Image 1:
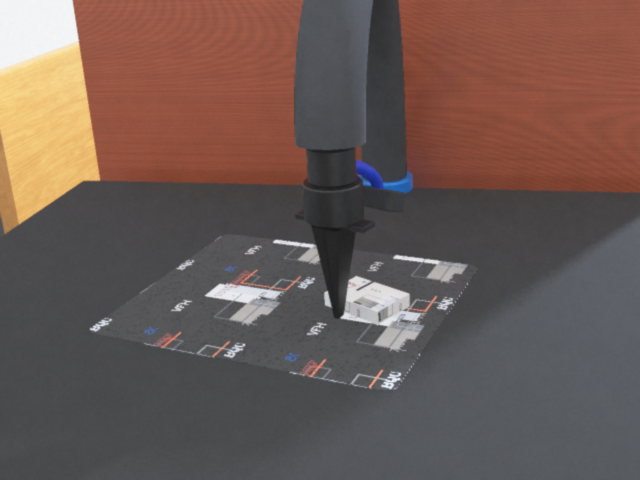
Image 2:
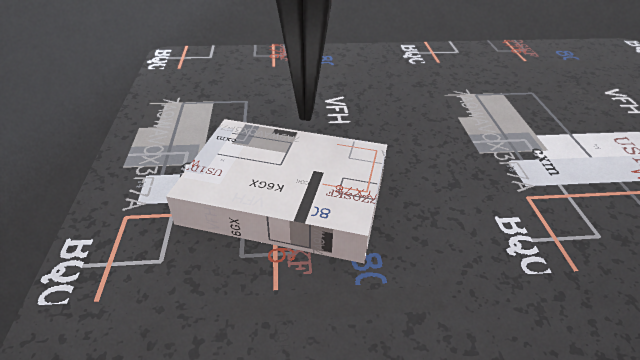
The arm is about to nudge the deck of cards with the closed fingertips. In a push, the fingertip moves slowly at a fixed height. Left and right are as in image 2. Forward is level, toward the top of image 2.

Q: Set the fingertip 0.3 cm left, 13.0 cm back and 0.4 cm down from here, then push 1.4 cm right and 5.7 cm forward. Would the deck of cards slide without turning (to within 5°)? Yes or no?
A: No
